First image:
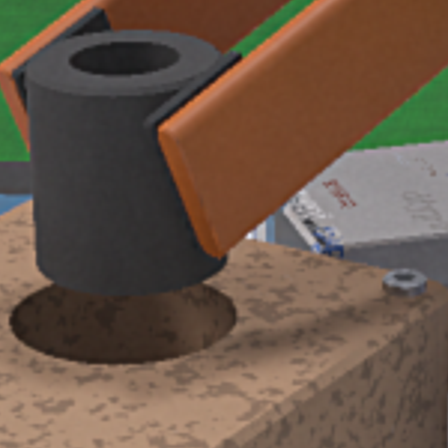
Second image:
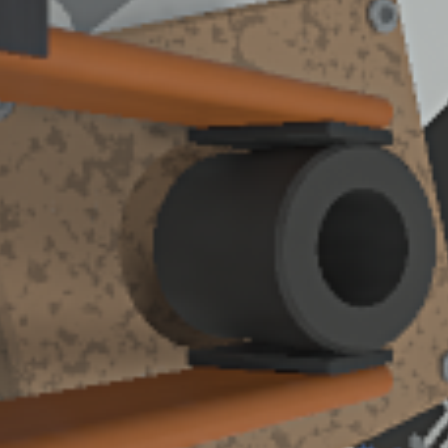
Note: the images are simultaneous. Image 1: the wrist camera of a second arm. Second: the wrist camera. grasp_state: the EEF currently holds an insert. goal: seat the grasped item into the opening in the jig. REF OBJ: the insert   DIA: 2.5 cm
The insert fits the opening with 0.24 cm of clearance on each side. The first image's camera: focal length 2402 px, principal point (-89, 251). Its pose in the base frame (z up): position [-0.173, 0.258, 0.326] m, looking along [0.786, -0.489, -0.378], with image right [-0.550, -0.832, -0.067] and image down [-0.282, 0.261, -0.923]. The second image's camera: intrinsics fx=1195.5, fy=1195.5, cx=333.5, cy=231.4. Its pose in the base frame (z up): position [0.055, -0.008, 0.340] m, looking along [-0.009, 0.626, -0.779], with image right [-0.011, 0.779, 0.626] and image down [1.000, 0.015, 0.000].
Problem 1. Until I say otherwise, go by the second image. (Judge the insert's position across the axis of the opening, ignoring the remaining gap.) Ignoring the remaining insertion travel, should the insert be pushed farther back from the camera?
Yes.
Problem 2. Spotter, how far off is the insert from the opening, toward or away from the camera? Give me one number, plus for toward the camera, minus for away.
+1.8 mm
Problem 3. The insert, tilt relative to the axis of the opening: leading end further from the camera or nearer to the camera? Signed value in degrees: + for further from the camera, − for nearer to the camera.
0
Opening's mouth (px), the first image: (122, 316)
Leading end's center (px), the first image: (132, 257)
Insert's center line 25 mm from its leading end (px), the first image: (125, 73)
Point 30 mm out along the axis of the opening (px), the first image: (114, 98)
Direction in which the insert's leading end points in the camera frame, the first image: [0.07, 0.92, 0.38]
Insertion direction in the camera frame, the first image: [0.07, 0.92, 0.38]
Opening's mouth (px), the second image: (213, 244)
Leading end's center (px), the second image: (233, 245)
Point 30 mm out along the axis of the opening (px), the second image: (349, 247)
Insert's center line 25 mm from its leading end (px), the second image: (352, 247)
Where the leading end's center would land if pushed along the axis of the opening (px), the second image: (202, 244)
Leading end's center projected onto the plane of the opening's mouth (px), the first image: (133, 312)
